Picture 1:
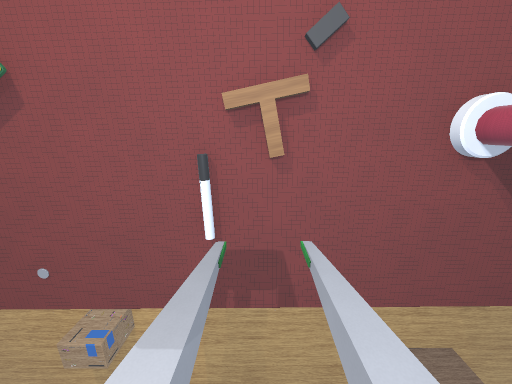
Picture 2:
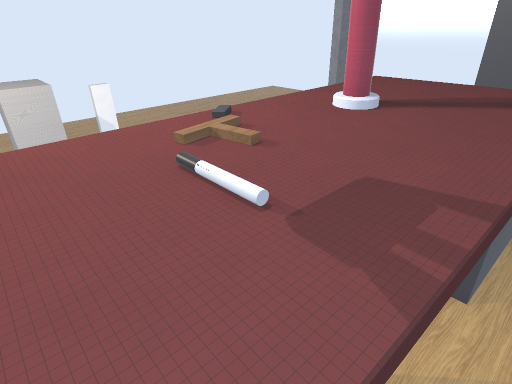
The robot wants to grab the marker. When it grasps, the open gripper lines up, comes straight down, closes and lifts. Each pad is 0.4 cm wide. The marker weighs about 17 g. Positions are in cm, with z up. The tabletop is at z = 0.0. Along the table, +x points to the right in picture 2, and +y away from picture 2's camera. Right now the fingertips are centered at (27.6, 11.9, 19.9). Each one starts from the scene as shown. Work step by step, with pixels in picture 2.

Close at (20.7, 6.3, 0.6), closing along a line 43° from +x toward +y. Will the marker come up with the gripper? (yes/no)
Open fingertips: (182, 177) and (223, 164)
Their height above the table: 0.6 cm
Way in: clear.
The fingers overlap it by 1.0 cm from their tips.
Width at the pads: 1.5 cm
Once gripped, the pads press on it head-on.
Weight: about 17 g
Center of mass: (216, 175), 2.4 cm horizontally from the middle of where it's gripped
The pads can hold that.
Answer: yes

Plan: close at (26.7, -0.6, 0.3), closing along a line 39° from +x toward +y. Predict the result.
Open fingertips: (235, 212) and (280, 193)
Their height above the table: 0.3 cm
Way in: clear.
The fingers overlap it by 1.3 cm from their tips.
Width at the pads: 1.5 cm
Once gripped, the pads press on it head-on.
Weight: about 17 g
Center of mass: (216, 175), 6.7 cm horizontally from the middle of where it's gripped
The pads can hold that.
Answer: It's held firmly, and lifts cleanly.
